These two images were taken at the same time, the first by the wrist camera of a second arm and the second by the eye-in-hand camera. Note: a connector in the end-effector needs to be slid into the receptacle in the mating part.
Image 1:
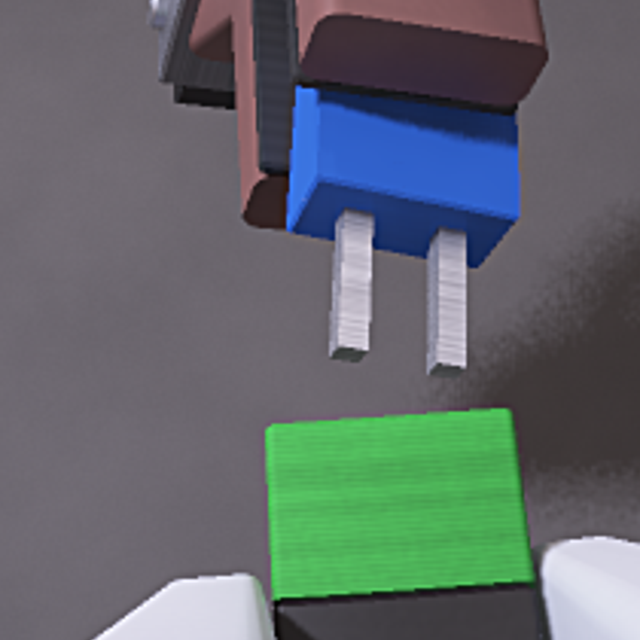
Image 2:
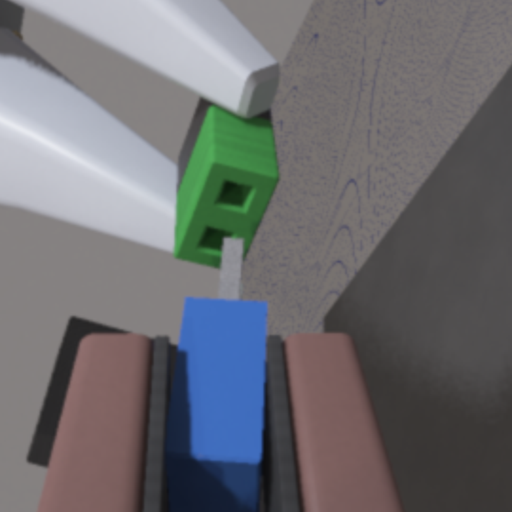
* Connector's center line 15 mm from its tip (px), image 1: (402, 197)
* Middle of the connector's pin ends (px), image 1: (398, 362)
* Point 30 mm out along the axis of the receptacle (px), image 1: (359, 125)
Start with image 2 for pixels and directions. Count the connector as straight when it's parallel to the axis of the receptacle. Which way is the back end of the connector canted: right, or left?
It's canted left.
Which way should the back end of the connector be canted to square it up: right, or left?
It should be canted right.
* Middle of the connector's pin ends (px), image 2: (233, 268)
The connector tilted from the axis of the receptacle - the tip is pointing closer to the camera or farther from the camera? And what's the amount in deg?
4.6 degrees closer
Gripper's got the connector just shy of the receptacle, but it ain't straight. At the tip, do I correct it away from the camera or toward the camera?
Away
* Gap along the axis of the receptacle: 8 mm
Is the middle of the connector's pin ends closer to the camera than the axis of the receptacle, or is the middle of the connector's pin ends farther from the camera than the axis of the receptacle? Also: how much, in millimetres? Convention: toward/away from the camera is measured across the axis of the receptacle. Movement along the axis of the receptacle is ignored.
2 mm farther
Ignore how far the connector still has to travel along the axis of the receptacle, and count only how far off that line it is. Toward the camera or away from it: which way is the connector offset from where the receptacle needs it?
Away
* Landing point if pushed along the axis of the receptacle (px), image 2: (231, 229)
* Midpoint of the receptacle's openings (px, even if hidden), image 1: (388, 444)
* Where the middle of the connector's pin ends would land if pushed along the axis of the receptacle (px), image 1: (406, 450)
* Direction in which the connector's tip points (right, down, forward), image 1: [-0.06, 0.89, -0.45]
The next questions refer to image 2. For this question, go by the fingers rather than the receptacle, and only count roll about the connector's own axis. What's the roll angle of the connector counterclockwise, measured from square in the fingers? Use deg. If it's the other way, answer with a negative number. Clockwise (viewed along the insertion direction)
1.2
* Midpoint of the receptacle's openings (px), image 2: (225, 219)
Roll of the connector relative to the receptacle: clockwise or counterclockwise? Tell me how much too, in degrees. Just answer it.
18.3 degrees counterclockwise
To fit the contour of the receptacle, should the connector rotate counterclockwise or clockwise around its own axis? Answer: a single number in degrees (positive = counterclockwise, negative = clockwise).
-18.3
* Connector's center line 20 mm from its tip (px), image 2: (221, 408)
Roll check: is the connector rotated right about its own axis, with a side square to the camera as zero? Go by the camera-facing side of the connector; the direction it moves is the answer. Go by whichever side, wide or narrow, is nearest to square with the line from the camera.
No
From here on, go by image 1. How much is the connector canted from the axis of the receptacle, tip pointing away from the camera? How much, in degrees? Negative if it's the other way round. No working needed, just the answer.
3.5
